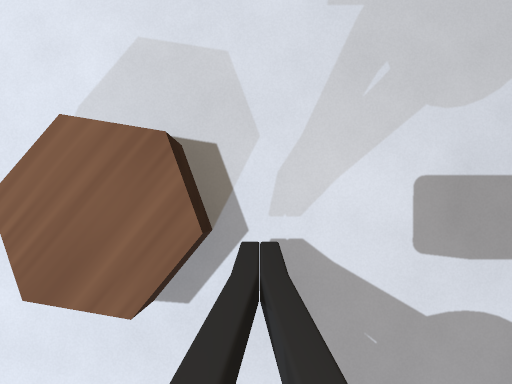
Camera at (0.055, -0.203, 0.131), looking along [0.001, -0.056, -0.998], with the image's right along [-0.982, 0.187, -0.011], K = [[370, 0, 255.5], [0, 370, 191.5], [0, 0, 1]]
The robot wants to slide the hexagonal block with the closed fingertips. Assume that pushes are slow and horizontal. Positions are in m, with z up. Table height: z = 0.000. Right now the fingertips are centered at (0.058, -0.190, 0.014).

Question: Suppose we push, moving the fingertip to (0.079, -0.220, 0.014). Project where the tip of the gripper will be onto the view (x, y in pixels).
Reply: (175, 174)

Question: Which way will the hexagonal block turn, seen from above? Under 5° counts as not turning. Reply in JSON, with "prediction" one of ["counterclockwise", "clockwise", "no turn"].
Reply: {"prediction": "counterclockwise"}
